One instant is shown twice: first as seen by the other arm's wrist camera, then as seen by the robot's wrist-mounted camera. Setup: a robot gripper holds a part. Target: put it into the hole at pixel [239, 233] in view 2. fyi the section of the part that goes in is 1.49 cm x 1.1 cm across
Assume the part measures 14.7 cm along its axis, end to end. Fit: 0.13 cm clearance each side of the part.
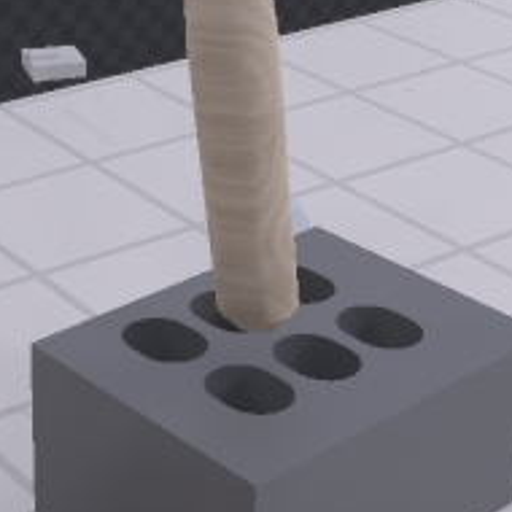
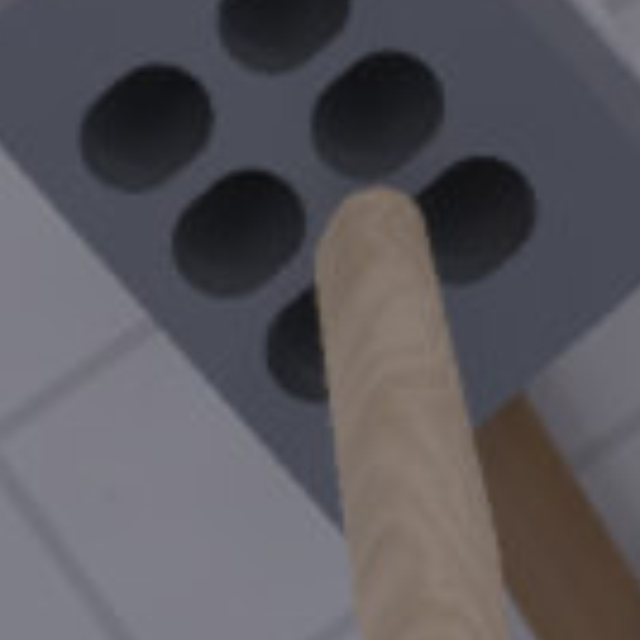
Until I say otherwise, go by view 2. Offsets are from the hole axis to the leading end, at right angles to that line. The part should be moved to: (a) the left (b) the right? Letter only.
a
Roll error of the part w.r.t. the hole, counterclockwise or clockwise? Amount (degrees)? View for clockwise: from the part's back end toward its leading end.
23.7° counterclockwise
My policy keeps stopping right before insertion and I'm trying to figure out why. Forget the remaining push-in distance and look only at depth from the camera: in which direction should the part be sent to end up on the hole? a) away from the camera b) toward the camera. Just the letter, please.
a
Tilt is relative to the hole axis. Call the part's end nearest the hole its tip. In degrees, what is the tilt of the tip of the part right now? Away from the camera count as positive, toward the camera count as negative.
-7.4°
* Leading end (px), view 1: (259, 321)
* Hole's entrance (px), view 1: (231, 310)
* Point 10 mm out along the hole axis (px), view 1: (234, 264)
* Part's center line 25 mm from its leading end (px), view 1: (247, 203)
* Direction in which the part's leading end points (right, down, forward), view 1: [0.14, 0.75, 0.65]
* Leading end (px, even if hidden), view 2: (365, 226)
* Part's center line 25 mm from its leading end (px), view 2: (388, 361)
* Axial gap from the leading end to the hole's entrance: 6.6 mm
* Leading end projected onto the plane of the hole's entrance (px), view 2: (367, 203)
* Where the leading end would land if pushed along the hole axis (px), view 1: (256, 352)
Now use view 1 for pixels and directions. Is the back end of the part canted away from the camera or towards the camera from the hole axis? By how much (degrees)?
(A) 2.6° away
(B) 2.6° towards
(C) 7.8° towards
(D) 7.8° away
C
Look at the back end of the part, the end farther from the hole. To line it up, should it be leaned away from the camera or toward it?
Away
